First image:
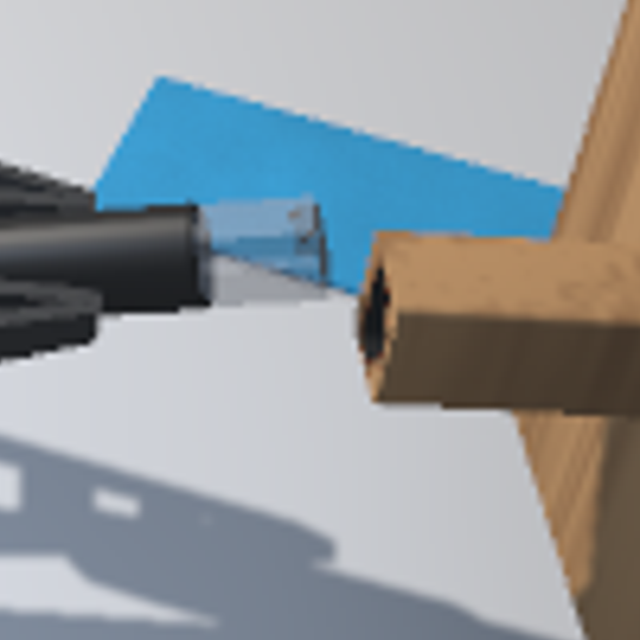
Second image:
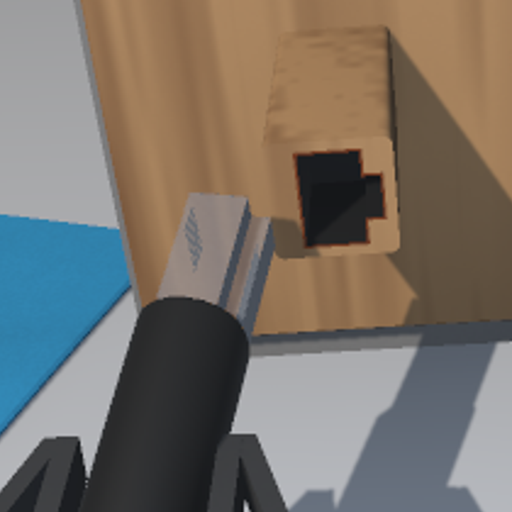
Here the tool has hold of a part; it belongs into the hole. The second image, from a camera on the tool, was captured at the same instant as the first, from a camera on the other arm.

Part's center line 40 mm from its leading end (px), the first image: [15, 268]
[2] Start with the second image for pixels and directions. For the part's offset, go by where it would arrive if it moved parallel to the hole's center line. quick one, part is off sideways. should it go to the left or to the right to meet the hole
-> to the right
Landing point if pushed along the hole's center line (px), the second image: [229, 206]
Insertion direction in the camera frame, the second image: [0.00, -0.66, 0.75]
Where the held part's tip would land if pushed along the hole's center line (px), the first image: [358, 250]
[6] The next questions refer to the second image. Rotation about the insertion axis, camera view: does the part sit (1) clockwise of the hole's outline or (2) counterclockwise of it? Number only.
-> 1
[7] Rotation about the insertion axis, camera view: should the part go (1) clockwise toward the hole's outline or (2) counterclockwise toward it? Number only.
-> 2
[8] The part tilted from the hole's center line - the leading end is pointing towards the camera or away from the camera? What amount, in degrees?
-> Towards, 21°
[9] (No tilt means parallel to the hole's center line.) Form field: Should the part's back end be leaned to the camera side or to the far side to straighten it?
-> The back end should be leaned 21° to the camera side.
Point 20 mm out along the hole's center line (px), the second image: [327, 295]
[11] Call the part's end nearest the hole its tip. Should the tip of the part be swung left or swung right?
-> It should be swung left.
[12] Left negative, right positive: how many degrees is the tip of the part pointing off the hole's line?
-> 7°
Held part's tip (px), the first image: [323, 248]
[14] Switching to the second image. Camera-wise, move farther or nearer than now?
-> Nearer
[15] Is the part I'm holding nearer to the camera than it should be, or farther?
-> It's farther than it should be.
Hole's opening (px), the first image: [374, 316]
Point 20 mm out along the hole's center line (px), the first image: [207, 307]
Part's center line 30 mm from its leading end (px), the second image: [161, 452]
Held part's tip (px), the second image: [226, 226]
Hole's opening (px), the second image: [332, 199]
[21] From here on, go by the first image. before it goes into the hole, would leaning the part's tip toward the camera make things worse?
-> yes
